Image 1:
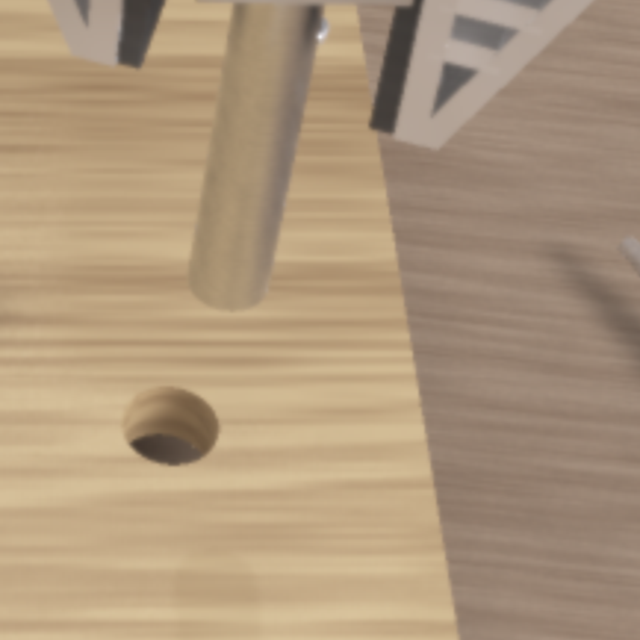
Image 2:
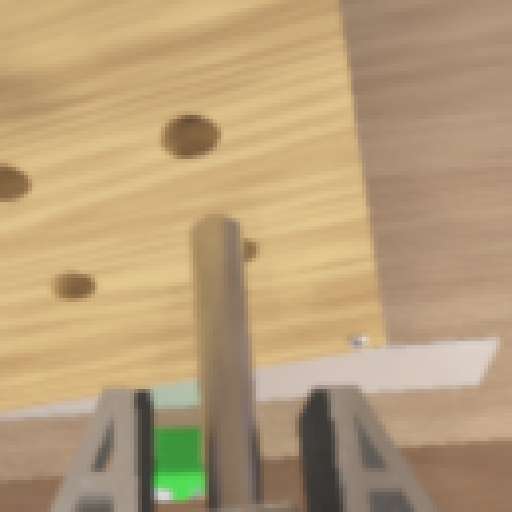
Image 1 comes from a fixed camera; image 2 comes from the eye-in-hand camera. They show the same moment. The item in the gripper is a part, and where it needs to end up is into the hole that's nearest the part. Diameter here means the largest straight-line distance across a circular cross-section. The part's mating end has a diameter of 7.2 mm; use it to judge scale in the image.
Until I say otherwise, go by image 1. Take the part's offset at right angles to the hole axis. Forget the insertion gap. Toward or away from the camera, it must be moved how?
Toward the camera

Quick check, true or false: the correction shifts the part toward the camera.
True

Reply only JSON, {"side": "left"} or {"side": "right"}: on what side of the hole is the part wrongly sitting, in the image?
{"side": "right"}

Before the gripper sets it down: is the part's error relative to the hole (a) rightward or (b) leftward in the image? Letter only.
a
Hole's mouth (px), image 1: [170, 425]
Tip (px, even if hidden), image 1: [227, 283]
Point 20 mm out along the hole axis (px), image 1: [194, 285]
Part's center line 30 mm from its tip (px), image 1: [271, 45]
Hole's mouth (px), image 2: [189, 137]
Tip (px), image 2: [215, 228]
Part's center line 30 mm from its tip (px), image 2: [229, 431]
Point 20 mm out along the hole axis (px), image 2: [196, 252]
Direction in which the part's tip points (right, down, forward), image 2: [-0.02, -0.92, 0.40]
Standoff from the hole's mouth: 18 mm
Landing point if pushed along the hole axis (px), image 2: [208, 123]
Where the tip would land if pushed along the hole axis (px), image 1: [204, 410]
